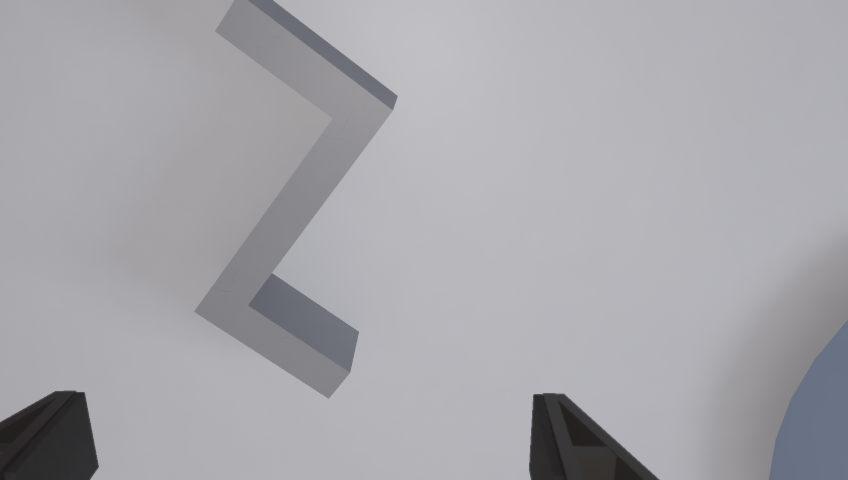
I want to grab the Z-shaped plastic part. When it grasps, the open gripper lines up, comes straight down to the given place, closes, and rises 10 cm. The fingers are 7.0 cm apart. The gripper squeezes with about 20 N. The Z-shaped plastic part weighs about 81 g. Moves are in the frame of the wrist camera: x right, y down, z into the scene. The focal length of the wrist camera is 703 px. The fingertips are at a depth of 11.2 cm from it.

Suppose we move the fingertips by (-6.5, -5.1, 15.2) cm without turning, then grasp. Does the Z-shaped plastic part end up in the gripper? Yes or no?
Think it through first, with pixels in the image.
Open fingertips: (109, 185) and (295, 185)
Their height above the table: 0.8 cm
Way in: a finger hits the Z-shaped plastic part at (281, 189).
Answer: No
